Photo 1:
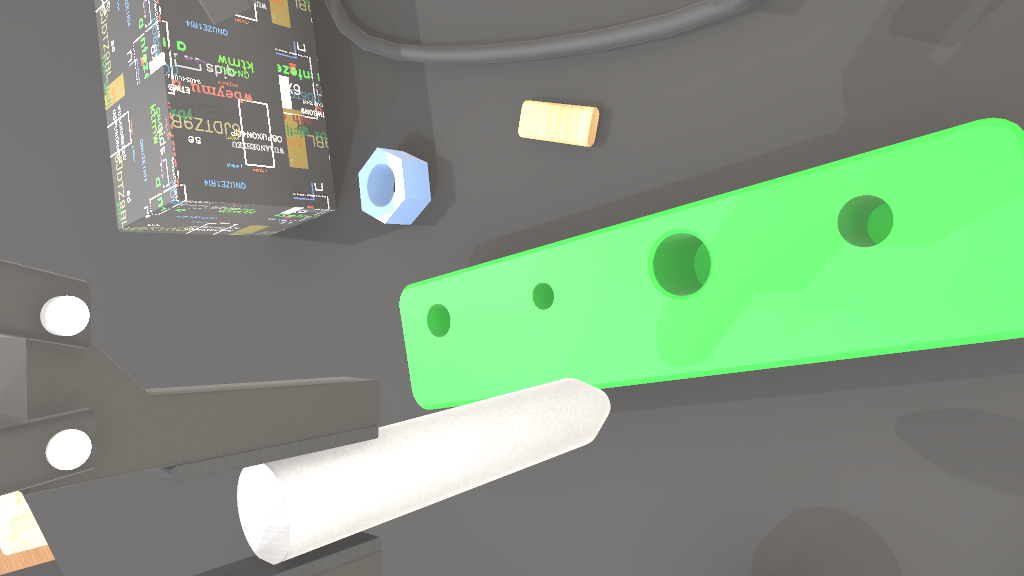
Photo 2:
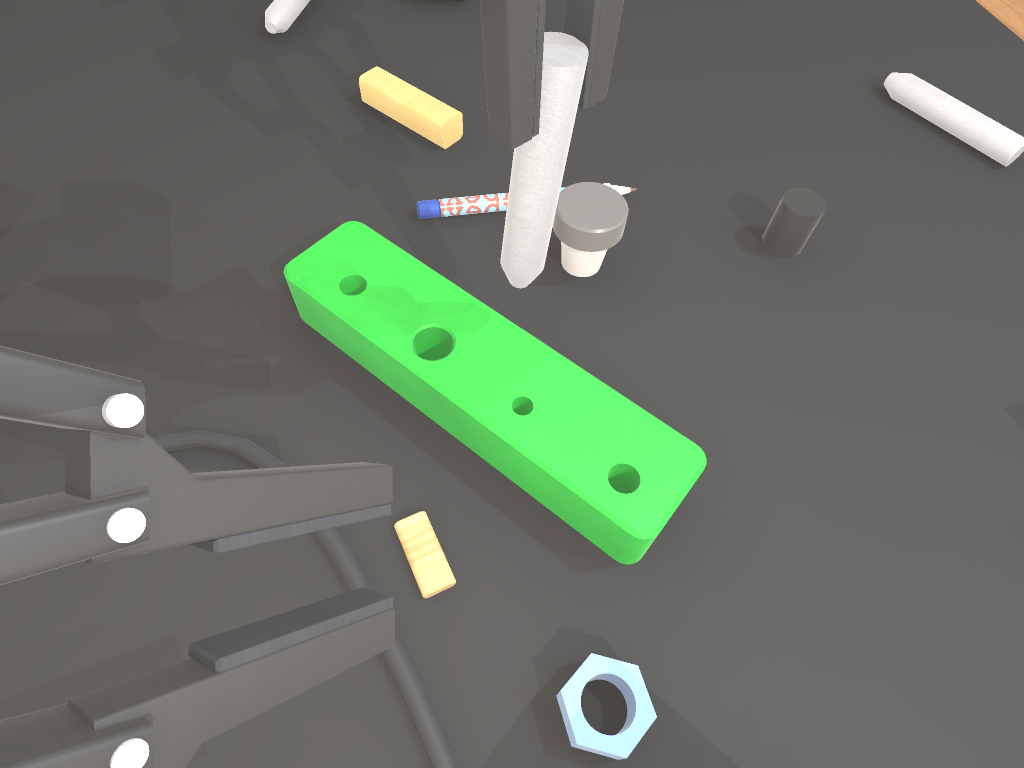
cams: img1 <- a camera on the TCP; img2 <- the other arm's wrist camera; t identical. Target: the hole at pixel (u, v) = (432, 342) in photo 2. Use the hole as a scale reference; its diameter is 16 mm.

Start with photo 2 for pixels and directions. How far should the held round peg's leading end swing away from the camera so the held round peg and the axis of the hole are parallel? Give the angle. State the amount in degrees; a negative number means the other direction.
-1
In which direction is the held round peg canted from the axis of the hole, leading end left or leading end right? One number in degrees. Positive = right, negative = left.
-3
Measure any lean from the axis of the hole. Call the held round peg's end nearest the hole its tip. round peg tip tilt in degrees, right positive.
-3
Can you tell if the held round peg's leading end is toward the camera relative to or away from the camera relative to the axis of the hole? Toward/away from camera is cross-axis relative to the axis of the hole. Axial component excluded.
away
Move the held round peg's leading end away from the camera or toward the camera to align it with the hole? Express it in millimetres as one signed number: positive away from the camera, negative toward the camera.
-11.7
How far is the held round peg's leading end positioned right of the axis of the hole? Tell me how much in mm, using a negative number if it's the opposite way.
32.9
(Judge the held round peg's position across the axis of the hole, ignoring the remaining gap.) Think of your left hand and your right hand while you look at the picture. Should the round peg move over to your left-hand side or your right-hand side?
It should move over to the left-hand side.
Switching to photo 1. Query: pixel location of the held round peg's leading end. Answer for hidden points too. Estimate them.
[597, 404]
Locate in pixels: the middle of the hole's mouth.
[679, 264]
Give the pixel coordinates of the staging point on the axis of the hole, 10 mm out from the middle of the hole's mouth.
[660, 264]
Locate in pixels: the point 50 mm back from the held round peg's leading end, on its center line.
[442, 454]
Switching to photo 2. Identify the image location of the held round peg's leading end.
[519, 280]
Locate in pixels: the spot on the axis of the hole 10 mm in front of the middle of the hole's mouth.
[431, 325]
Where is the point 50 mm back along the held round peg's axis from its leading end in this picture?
[537, 168]
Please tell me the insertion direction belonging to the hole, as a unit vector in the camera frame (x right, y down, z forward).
[-0.03, 0.54, 0.84]
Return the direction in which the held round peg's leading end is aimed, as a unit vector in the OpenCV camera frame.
[-0.09, 0.53, 0.84]
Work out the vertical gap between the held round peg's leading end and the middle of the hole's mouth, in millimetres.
21.9 mm
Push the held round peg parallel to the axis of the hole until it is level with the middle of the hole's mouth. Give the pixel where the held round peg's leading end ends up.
[516, 317]
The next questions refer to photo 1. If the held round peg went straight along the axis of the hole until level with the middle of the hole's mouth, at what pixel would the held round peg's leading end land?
[643, 391]
